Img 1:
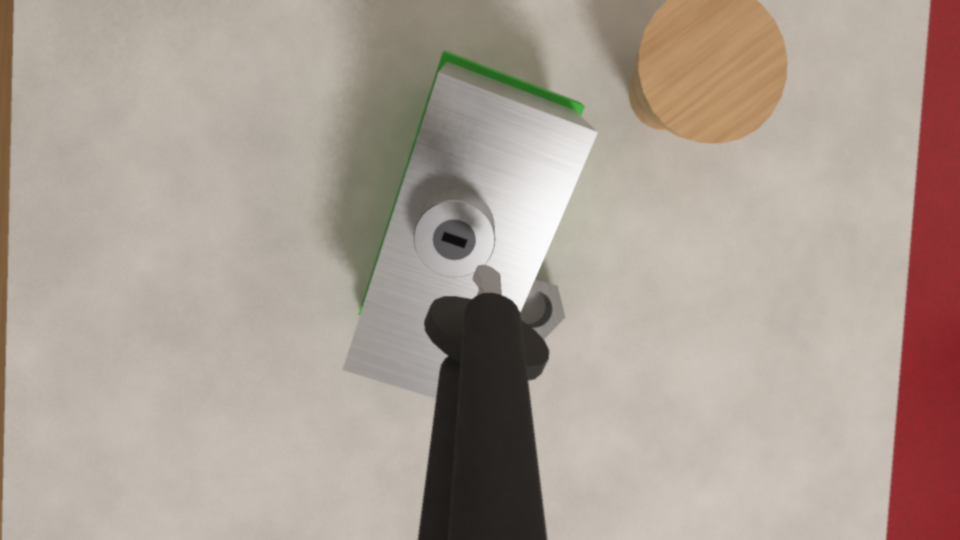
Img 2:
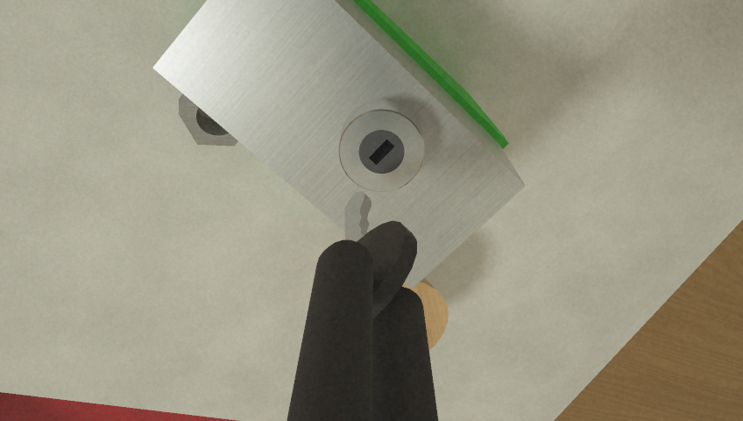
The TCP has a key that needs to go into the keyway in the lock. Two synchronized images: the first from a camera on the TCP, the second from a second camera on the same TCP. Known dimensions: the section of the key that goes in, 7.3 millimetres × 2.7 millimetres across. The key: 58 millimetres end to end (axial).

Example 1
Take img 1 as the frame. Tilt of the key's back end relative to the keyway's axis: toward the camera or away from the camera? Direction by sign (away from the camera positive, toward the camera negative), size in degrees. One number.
-3
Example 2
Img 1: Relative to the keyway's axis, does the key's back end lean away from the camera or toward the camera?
toward
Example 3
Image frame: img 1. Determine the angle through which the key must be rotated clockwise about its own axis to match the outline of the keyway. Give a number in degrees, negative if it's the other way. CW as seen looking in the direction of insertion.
-2
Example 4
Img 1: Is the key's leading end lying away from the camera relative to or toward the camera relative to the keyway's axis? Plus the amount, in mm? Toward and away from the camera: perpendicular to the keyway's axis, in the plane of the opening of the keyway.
away, 2 mm
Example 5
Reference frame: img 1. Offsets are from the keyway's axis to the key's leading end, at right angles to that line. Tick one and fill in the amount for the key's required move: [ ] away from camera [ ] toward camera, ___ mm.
Toward camera, 2 mm
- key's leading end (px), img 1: [486, 269]
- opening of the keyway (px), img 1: [454, 240]
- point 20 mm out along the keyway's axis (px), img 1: [451, 264]
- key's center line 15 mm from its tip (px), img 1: [486, 288]
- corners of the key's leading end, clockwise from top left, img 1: [484, 264], [491, 267], [488, 275], [481, 272]
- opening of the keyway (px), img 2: [381, 152]
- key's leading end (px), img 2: [357, 197]
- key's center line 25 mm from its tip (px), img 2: [360, 238]
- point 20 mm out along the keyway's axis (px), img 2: [382, 174]
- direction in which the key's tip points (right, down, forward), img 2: [-0.04, -0.40, 0.92]
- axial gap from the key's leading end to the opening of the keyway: 17 mm
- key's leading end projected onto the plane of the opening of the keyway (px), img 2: [359, 177]
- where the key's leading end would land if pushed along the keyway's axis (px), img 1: [486, 249]
